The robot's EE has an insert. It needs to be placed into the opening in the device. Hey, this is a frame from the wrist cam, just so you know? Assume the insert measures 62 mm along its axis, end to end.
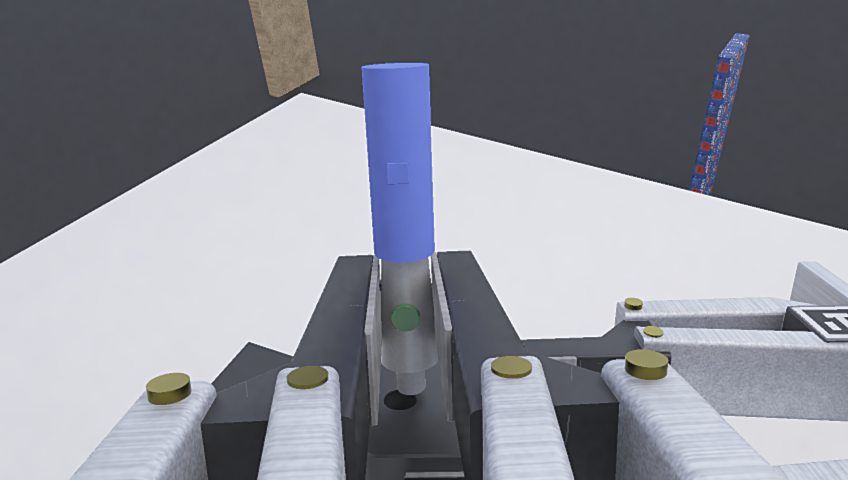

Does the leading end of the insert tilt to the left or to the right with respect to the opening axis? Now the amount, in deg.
right, 2°

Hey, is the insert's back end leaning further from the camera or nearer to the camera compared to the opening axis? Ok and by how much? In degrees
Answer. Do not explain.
further, 2°

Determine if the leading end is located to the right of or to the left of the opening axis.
right

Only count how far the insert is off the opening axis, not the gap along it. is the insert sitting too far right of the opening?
yes

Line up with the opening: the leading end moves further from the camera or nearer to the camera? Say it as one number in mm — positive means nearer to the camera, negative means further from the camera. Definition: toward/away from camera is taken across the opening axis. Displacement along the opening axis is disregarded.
+1.9

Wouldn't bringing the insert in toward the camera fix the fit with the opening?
Yes
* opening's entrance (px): (400, 399)
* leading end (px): (411, 387)
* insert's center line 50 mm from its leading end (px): (398, 138)
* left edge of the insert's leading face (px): (397, 388)
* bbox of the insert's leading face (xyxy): [397, 379, 425, 395]
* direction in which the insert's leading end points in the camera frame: [0.04, 0.94, 0.33]
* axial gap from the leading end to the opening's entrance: 1.5 mm
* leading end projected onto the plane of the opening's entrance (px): (411, 393)
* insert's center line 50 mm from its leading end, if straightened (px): (408, 140)
